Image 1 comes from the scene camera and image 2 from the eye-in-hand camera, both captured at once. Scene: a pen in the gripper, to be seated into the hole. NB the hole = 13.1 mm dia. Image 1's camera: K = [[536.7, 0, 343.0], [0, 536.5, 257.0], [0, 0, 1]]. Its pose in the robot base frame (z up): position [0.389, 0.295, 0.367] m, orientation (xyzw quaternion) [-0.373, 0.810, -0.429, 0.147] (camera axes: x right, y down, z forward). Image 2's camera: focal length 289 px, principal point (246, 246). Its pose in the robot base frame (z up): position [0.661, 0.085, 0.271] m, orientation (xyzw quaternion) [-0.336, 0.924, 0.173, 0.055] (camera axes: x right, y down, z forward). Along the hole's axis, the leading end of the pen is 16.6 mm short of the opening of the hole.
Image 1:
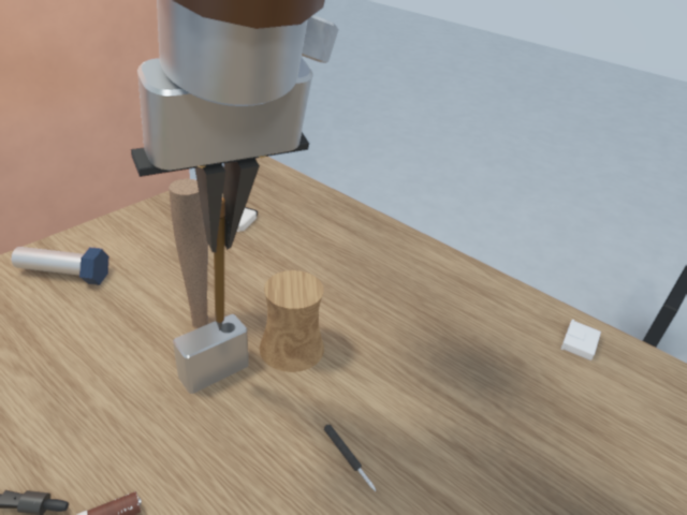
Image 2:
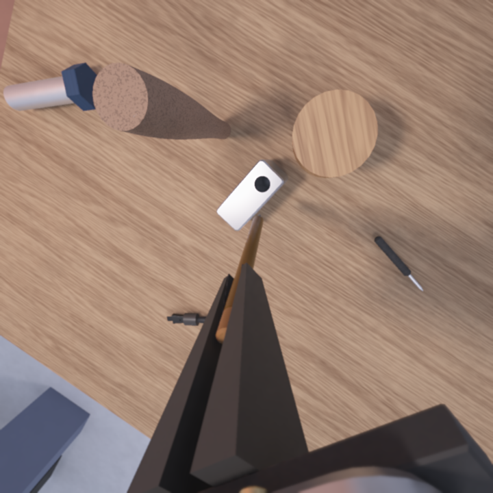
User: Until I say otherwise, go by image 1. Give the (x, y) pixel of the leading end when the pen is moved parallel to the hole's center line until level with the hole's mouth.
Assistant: (220, 345)
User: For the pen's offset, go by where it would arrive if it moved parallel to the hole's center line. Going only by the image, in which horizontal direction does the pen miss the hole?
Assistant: Leftward
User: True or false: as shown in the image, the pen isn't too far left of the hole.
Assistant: False
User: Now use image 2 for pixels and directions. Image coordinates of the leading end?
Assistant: (259, 214)
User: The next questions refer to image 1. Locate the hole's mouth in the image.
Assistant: (227, 327)
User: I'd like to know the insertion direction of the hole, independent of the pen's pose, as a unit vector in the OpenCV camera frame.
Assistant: [-0.08, 0.80, 0.59]
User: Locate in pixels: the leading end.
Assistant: (219, 330)
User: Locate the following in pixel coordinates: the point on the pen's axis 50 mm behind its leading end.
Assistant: (219, 288)
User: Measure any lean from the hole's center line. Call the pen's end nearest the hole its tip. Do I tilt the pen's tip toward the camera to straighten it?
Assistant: Yes.
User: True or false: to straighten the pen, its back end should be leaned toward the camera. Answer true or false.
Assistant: false
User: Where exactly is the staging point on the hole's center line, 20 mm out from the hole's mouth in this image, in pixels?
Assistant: (226, 310)
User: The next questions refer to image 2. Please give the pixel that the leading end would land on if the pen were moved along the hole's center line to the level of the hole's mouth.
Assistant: (263, 210)
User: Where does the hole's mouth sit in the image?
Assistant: (262, 184)
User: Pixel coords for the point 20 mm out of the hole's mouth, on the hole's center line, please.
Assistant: (257, 186)
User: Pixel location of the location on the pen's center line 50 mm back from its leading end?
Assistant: (253, 240)
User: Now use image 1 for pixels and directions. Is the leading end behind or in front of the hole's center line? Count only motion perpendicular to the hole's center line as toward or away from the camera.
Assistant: in front
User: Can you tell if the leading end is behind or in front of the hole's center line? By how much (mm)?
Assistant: in front, 19.8 mm
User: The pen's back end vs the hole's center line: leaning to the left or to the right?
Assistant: right
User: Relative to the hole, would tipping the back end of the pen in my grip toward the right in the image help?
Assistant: No
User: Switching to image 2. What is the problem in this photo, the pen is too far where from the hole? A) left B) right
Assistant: B
